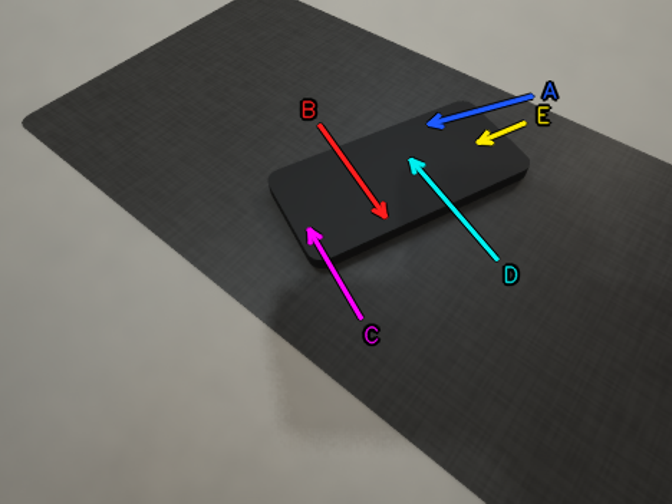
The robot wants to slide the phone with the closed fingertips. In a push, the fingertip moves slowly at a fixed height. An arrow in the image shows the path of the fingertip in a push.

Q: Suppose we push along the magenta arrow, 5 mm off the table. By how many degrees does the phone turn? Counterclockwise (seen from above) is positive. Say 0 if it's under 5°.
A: -17

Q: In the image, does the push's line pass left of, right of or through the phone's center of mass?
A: Left of it

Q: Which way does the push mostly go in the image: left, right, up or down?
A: up

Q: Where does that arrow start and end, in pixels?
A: From [360, 317] to [309, 229]
